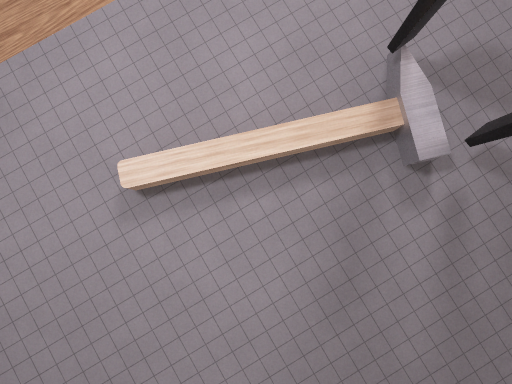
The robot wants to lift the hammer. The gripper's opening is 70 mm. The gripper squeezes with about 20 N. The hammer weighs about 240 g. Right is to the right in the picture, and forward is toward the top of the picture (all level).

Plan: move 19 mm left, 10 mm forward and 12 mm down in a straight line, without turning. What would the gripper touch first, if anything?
The hammer
